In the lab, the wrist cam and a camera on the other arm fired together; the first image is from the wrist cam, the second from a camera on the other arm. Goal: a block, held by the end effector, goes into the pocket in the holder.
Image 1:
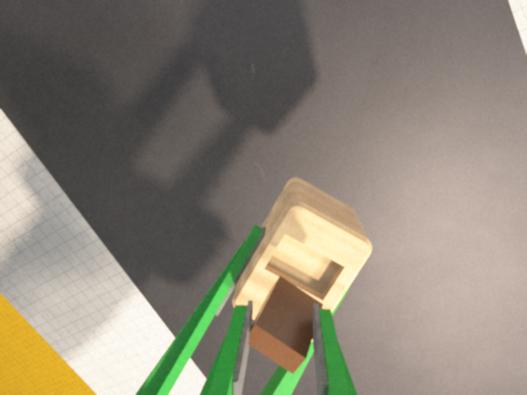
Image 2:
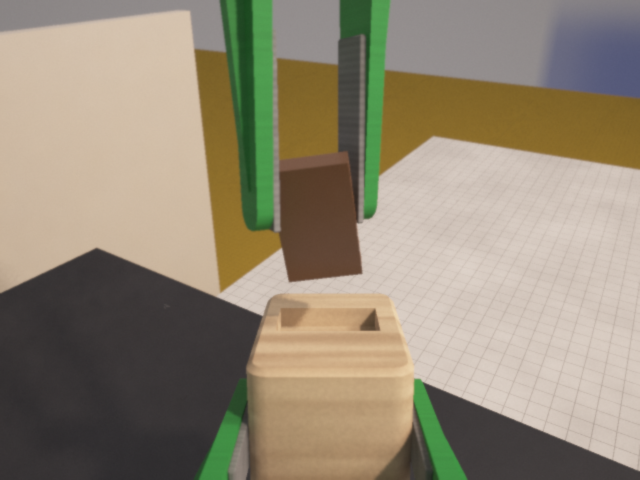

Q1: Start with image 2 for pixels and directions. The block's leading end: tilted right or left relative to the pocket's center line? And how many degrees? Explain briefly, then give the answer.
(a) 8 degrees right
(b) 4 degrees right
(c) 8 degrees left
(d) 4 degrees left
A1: Leading end at (325, 270)
20 mm back along its center line: (312, 187)
If it were straight, that would be at (325, 180)
The difference has a component of 13.3 px left
At about 4.73 px/mm, that's 13.3 / 4.73 = 2.8 mm
Its rear end leans asin(2.8 / 20) = 8° that way, so its leading end points right
Answer: a
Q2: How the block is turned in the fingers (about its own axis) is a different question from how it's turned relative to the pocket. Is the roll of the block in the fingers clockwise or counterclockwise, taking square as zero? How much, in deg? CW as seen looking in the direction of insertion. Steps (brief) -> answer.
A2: Across its leading end, its midline runs from (290, 274) to (362, 265)
Square in the fingers, that would run from (293, 282) to (357, 257)
So it's rolled about 28° clockwise
Answer: 28 degrees clockwise
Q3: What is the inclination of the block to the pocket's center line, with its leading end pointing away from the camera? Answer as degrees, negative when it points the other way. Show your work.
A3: If it were straight, the block would be seen about 73° from end-on
It's seen about 60° from end-on
Its rear end leans 73 - 60 = 13° towards the camera, so its leading end points away from the camera
Answer: 13
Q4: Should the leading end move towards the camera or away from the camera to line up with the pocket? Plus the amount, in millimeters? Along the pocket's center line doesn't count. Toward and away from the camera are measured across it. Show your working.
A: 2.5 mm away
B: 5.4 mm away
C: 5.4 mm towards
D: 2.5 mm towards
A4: Image 2: leading end at (325, 270), pocket at (327, 318)
Image 1: leading end at (296, 297), pocket at (304, 268)
Let g be the gap along the axis, d the offset away from image 2's camera, and s the offset to the right in image 2
s ≈ -0.4 mm
In image 2 it looks 10.7 mm out along the axis: 0.93 g + 0.37 d = 10.7
In image 1 it looks 9.1 mm out along the axis: 0.38 g - 0.77 d + 0.51 s = 9.1
Solving: g = 13.6 mm, d = -5.4 mm
Answer: B
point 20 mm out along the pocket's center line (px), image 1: (306, 293)
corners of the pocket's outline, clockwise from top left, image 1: (285, 234), (344, 267), (323, 300), (264, 268)
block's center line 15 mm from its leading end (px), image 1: (284, 325)
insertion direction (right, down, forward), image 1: [0.04, -0.23, 0.97]
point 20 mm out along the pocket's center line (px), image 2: (327, 237)
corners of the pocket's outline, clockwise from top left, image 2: (280, 307), (375, 307), (380, 330), (274, 330)
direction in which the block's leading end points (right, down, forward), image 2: [0.14, 0.88, 0.45]
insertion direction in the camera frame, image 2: [0.00, 0.97, 0.23]
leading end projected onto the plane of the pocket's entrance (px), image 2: (326, 327)
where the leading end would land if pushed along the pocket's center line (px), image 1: (295, 279)
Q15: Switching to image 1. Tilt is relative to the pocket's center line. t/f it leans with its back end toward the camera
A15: false
